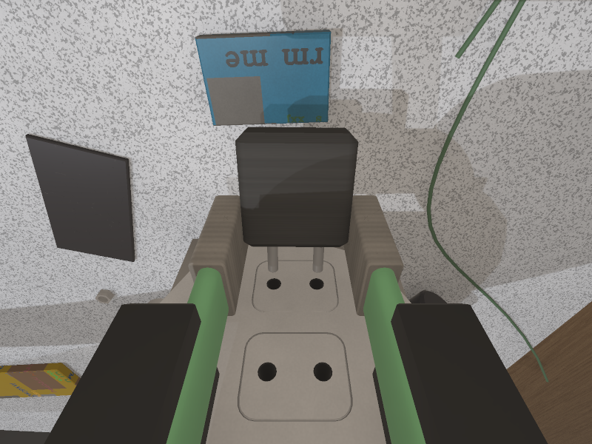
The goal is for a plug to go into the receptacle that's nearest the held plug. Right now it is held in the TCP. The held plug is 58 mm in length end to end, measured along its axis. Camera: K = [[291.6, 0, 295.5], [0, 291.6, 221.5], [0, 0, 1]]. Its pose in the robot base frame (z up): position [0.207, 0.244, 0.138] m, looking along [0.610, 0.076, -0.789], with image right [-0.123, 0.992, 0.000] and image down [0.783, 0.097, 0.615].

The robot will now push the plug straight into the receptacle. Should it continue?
No. Swing the plug's rear end 11.3° toward the camera, pivoting on its tip. Then guide it straight in.
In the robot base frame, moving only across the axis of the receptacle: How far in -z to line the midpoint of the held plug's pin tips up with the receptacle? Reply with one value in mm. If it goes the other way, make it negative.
-0.2
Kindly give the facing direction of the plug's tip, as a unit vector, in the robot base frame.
[0.97, 0.11, 0.20]
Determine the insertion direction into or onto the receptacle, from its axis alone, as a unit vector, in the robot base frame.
[0.99, 0.12, 0.00]
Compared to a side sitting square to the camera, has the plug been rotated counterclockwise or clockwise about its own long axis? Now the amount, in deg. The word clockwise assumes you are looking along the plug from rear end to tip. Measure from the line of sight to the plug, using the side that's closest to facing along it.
counterclockwise, 0.3°
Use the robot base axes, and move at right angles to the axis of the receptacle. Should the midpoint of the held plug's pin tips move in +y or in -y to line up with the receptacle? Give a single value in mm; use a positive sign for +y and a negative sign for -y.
-0.1
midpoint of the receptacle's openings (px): (295, 283)
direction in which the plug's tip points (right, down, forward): [-0.01, 0.89, 0.45]
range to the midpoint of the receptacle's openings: 13.3 cm
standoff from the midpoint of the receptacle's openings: 8.6 mm
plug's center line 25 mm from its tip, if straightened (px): (295, 224)
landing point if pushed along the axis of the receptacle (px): (295, 283)
